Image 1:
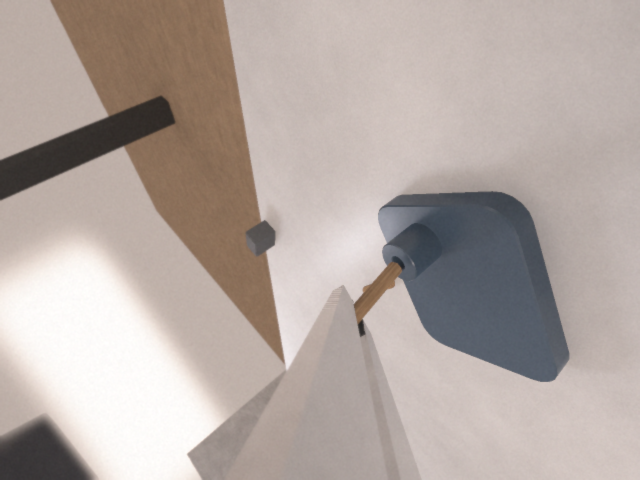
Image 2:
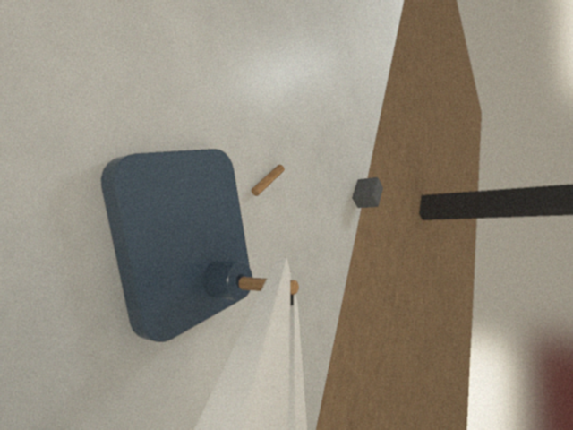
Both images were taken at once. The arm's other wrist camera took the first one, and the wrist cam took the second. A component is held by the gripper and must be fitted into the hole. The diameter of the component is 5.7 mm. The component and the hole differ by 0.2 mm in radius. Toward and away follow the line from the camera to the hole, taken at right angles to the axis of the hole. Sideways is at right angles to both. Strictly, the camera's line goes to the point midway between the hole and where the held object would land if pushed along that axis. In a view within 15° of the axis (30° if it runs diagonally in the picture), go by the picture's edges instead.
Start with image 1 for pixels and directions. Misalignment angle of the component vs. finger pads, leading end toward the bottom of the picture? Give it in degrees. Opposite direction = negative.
-7

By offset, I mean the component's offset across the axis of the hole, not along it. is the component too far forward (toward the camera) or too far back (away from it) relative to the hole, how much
too far forward, 1.6 mm

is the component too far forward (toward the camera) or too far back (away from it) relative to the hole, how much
too far forward, 1.6 mm

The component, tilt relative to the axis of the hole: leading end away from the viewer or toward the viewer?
Away

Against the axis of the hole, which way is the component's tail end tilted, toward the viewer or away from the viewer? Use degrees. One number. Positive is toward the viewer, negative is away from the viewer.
5

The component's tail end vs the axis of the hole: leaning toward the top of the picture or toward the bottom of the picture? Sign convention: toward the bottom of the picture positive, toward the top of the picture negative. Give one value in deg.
8

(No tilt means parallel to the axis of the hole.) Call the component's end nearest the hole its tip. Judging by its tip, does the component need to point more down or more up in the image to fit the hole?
down
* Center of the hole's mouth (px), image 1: (398, 263)
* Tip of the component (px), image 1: (396, 267)
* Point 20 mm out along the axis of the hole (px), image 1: (362, 292)
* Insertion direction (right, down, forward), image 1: [0.74, -0.53, 0.41]
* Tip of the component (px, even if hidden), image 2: (243, 283)
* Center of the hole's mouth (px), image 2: (241, 280)
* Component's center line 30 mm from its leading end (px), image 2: (290, 286)
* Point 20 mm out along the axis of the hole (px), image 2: (275, 283)
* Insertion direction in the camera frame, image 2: [-0.81, 0.04, 0.58]
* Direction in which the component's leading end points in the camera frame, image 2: [-0.71, 0.08, 0.70]
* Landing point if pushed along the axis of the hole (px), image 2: (238, 282)
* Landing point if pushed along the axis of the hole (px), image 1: (400, 263)

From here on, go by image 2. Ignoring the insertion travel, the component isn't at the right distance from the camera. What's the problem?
It's too close to the camera.

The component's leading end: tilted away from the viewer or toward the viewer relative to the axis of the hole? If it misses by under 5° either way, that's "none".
Away

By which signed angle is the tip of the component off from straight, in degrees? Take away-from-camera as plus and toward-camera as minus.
+9°
